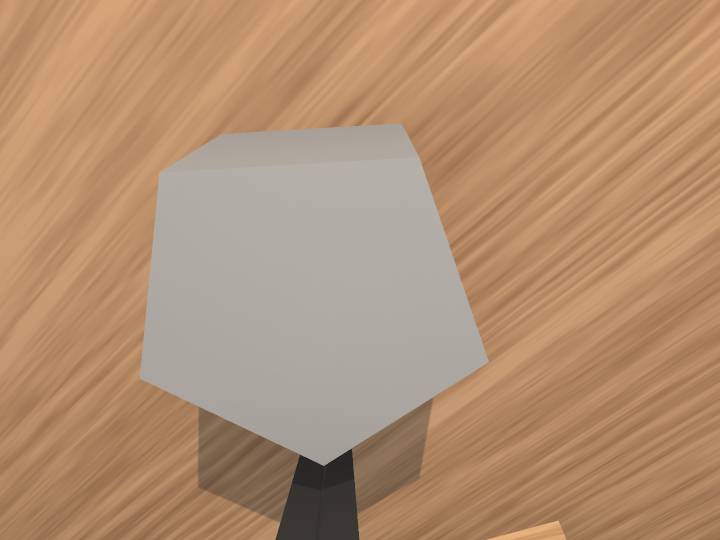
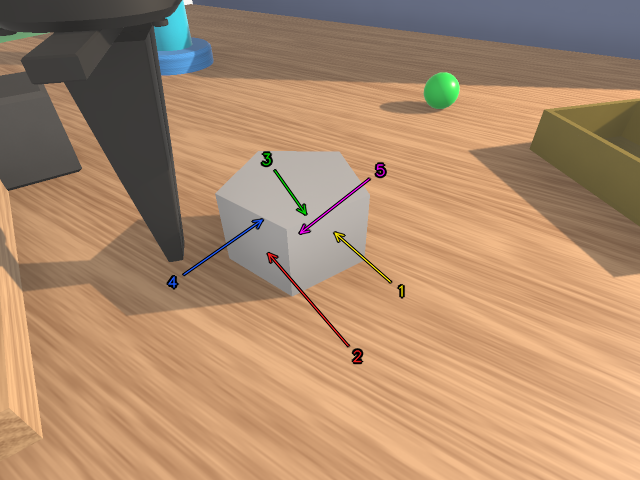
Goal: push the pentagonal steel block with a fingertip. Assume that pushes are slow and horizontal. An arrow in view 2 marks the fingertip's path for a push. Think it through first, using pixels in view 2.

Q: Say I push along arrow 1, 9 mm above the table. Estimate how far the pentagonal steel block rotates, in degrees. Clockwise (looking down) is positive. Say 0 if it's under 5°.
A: Center of mass: (296, 215)
Path: (390, 281) to (335, 233)
Looking along the push, its line passes 16 mm right of the center of mass.
Pushing on the right turns it counterclockwise.
Answer: -22
